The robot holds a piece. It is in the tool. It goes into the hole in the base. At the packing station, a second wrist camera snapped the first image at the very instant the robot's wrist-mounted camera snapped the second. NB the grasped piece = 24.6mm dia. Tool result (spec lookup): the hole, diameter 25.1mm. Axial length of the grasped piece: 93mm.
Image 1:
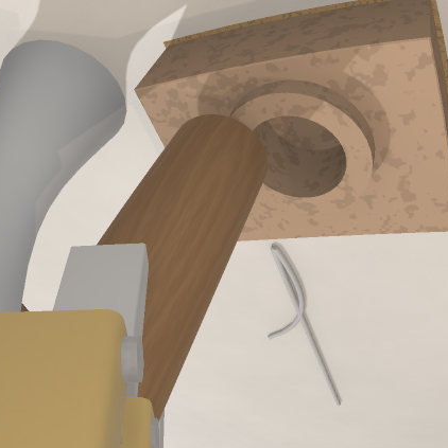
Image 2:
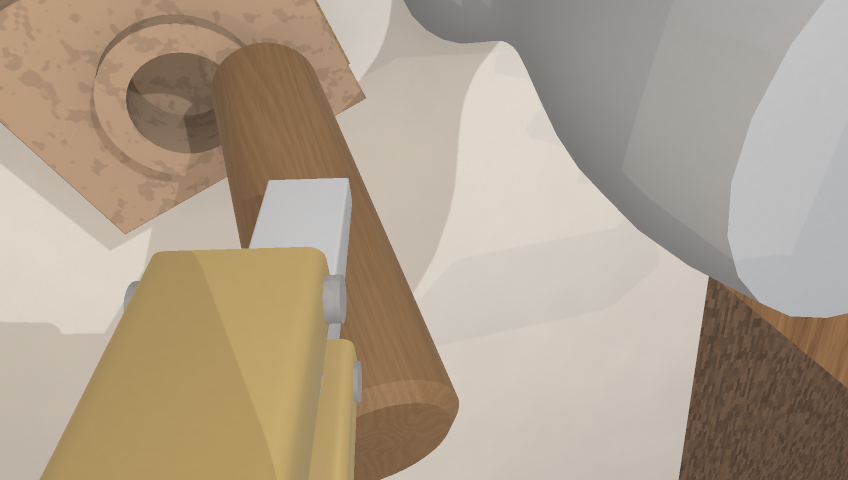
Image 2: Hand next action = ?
Swing the piece's rear end 6° to the near side, pivoting on its tip. Shift the piece 18 mm left and 3 mm to the far side. Then guide it straight in.
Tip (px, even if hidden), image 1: [221, 154]
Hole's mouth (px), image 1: [295, 158]
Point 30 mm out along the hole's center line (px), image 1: [266, 246]
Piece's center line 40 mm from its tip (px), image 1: [162, 257]
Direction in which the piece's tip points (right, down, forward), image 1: [0.30, -0.70, 0.65]
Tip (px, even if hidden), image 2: [265, 88]
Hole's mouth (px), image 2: [186, 105]
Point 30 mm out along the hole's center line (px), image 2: [192, 172]
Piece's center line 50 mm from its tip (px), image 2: [310, 230]
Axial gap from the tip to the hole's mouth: 1 mm
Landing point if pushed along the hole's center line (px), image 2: [264, 85]
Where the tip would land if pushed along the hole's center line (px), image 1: [223, 151]
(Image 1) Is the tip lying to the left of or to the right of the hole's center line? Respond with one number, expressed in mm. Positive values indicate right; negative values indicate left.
-17
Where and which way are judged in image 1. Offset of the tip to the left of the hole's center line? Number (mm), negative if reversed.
17
